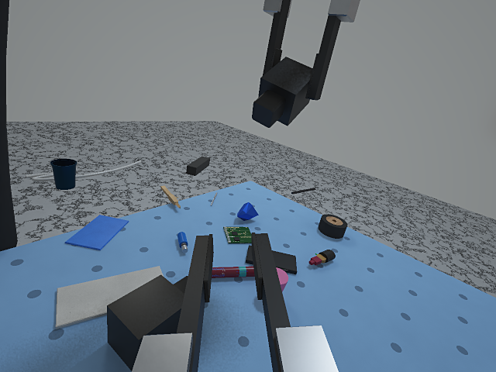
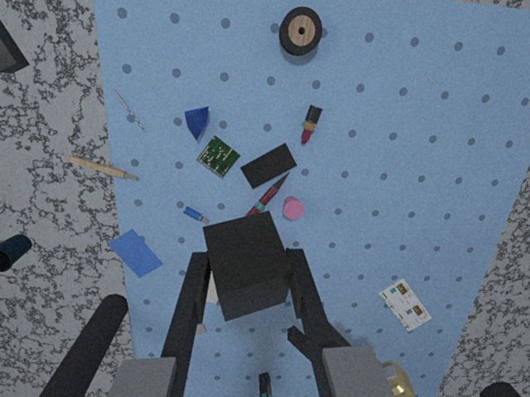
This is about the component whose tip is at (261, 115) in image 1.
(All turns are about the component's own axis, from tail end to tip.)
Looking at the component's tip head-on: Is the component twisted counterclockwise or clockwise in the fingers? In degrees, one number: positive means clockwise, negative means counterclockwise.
15
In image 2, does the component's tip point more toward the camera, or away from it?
Away
